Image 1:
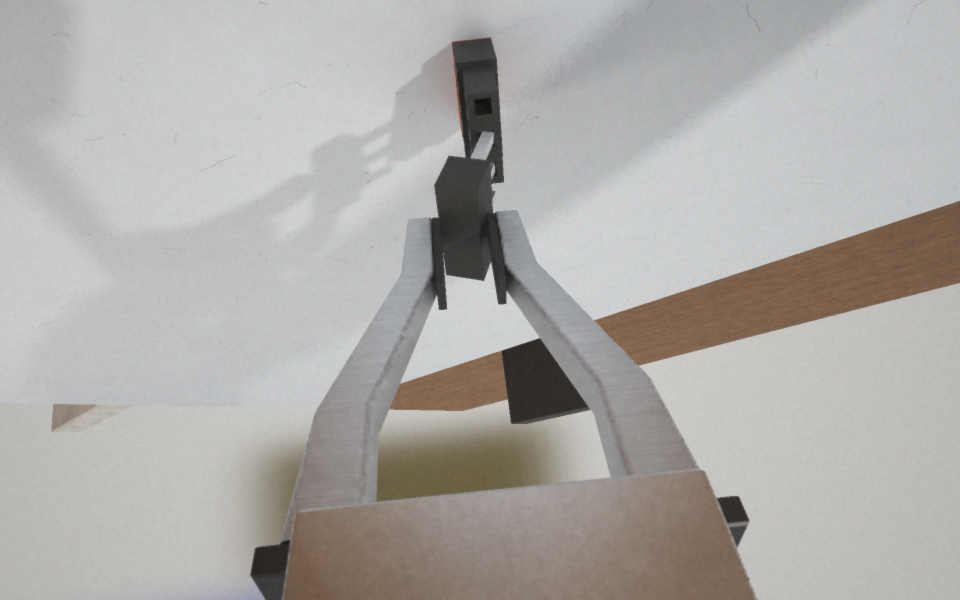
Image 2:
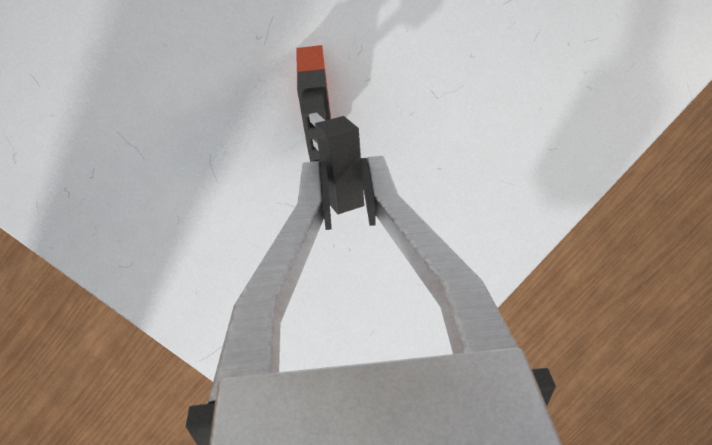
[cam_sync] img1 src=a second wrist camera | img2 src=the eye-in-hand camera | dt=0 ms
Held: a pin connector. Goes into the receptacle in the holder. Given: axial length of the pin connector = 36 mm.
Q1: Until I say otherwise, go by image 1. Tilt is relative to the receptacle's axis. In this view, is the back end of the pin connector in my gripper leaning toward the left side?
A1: Yes
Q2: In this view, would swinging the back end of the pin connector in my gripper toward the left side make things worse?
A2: Yes
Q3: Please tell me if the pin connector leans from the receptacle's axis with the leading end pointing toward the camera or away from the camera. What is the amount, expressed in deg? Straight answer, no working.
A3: Toward, 4°
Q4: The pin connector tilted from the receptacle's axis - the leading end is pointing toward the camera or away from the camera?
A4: Toward
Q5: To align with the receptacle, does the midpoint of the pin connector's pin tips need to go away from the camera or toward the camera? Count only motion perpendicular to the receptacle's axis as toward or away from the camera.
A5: Toward
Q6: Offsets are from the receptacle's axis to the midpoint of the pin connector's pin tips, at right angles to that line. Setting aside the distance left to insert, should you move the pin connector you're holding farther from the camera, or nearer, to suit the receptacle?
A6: Nearer
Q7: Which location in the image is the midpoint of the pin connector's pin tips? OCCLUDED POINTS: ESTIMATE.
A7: (489, 166)
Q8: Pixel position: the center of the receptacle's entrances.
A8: (486, 140)
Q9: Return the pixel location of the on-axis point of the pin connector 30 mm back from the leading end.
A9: (465, 223)
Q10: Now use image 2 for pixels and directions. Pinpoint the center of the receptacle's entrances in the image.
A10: (317, 144)
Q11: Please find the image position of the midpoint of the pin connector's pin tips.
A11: (316, 141)
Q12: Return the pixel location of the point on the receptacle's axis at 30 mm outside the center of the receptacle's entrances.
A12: (319, 181)
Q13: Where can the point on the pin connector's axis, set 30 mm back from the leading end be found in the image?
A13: (342, 167)
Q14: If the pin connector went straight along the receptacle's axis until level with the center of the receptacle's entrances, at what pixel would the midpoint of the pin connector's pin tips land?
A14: (316, 133)
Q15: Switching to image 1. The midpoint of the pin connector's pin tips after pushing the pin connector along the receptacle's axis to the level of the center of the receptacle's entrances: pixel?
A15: (487, 156)
